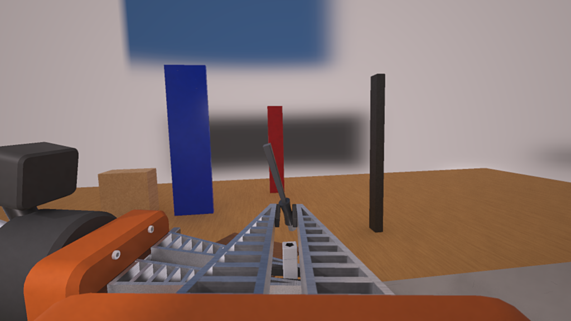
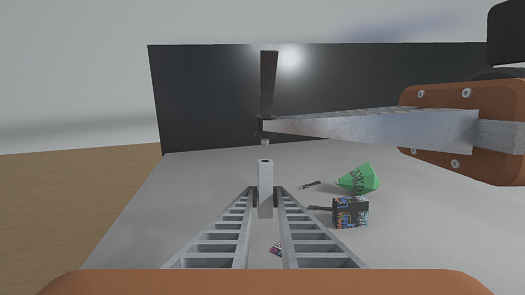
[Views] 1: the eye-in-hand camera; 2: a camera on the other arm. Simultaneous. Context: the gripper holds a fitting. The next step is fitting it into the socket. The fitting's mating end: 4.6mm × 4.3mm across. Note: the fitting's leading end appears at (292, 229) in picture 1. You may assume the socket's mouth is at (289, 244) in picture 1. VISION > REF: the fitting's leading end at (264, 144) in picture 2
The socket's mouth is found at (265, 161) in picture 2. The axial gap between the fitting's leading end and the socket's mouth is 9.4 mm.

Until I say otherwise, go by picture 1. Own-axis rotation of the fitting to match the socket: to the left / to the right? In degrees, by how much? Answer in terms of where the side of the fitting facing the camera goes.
Can't tell exactly from this view: probably between 4.0° left and 26.0° right. I'd look again from closer, or from another side.
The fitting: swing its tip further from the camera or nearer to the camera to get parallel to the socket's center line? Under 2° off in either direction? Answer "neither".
neither
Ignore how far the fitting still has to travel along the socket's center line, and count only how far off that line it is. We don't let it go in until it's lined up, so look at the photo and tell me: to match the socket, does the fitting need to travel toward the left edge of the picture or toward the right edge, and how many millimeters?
Toward the left edge, 2.2 mm
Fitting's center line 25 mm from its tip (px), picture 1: (280, 190)
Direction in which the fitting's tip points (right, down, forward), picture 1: [0.28, 0.94, 0.17]
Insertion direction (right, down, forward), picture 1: [0.02, 0.99, 0.15]
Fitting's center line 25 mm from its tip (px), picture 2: (266, 104)
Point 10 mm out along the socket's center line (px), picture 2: (265, 144)
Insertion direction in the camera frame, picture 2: [-0.01, 0.98, 0.21]
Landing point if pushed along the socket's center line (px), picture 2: (264, 159)
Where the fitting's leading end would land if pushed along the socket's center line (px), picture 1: (293, 244)
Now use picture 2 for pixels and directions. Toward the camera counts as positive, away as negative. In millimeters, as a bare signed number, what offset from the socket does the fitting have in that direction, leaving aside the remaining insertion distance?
-2.1
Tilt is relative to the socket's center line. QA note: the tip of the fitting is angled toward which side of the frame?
Left
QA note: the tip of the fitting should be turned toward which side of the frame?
Right
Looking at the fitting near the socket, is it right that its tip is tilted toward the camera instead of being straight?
No
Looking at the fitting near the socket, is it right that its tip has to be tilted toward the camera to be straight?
Yes
